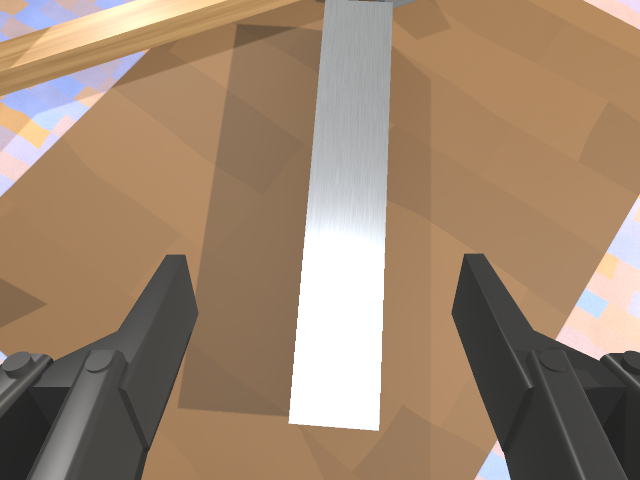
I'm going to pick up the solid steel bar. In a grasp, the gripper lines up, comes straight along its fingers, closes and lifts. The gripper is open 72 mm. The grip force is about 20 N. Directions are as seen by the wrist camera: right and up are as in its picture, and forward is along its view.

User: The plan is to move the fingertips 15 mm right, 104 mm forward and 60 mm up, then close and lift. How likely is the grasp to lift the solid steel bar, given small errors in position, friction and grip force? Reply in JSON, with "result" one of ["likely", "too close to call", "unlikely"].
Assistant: {"result": "too close to call"}

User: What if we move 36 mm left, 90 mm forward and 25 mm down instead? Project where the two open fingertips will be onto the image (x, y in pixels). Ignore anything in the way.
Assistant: (172, 317) and (321, 317)

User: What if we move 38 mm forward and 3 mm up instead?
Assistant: (223, 267) and (423, 266)
